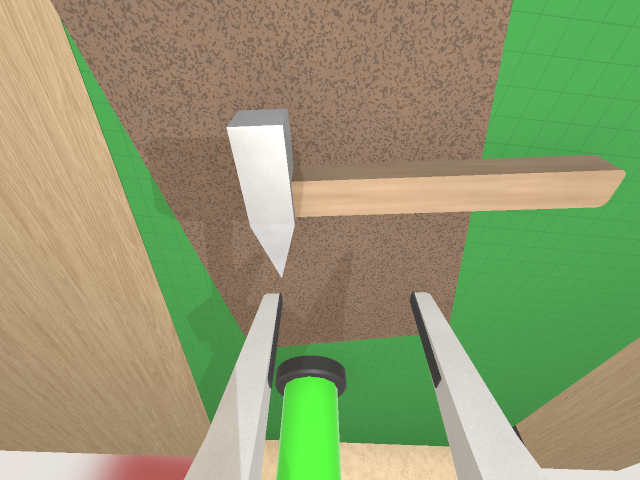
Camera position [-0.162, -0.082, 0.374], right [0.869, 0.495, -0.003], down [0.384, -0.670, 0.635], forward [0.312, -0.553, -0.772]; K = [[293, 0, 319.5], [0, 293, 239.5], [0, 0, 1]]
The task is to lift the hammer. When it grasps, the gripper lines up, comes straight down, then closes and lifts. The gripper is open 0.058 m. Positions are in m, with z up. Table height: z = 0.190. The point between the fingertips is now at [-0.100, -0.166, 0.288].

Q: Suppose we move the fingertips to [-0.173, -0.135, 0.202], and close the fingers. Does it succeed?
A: No
